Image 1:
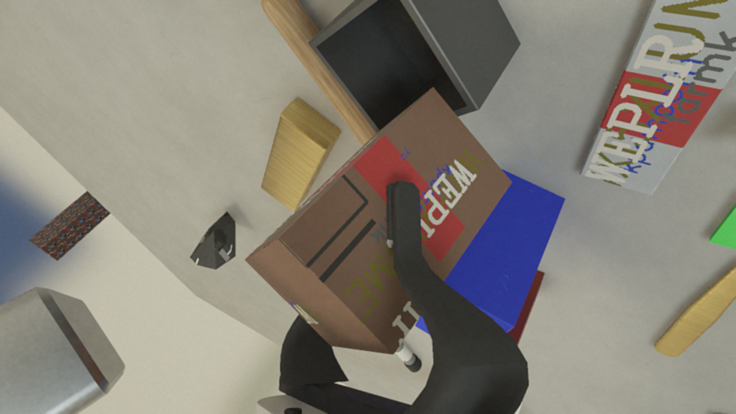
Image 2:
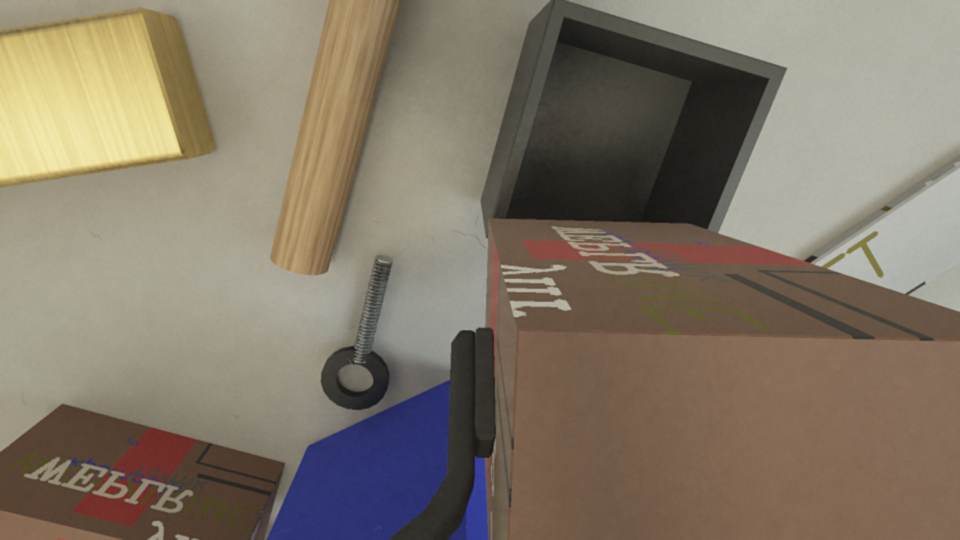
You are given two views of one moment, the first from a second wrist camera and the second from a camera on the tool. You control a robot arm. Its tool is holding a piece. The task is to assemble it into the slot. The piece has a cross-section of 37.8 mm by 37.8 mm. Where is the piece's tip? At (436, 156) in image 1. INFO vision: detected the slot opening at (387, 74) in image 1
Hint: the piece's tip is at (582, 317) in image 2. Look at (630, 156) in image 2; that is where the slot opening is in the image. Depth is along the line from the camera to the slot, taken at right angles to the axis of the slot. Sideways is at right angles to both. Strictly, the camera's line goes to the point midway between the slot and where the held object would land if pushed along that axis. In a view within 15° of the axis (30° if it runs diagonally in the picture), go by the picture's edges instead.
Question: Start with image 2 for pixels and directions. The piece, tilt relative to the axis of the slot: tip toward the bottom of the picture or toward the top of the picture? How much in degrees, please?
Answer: 6.1° down

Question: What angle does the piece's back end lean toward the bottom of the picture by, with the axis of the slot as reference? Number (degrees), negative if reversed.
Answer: -6.1

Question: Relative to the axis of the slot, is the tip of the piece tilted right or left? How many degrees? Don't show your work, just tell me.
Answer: 0.8° right

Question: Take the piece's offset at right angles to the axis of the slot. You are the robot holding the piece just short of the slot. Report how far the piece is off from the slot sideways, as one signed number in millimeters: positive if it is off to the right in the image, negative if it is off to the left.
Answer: -8 mm

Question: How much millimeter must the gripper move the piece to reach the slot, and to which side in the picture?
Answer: 8 mm to the right

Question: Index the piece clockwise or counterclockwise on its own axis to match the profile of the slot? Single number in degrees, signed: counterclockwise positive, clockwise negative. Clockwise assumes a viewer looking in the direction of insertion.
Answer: -13.3

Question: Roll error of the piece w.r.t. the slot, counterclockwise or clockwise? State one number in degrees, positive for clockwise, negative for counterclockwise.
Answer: -13.3

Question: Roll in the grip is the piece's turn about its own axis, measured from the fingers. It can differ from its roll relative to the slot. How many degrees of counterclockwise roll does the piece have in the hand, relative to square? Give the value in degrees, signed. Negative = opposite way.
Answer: -0.1

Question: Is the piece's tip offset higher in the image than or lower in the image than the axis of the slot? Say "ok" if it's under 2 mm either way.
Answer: Lower

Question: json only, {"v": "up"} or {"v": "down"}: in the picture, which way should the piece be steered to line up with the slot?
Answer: {"v": "up"}

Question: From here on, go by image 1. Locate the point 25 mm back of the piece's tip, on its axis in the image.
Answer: (395, 203)

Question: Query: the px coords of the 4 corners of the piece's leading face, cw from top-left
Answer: (373, 136), (433, 86), (512, 181), (438, 210)

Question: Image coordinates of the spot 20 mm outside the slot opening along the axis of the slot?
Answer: (354, 113)

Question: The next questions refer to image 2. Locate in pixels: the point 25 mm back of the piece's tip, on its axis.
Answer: (615, 366)

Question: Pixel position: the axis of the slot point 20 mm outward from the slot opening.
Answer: (669, 172)

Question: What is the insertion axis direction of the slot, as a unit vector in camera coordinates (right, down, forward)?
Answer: [-0.02, -0.32, 0.95]

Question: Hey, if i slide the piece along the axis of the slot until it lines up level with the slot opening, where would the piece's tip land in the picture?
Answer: (578, 309)

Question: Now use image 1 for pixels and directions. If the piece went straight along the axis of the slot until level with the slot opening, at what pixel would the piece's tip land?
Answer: (440, 149)

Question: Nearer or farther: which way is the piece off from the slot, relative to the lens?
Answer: Farther

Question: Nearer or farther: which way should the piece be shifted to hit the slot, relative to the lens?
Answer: Nearer

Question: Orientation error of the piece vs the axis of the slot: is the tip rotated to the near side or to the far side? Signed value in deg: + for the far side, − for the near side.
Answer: 0.2
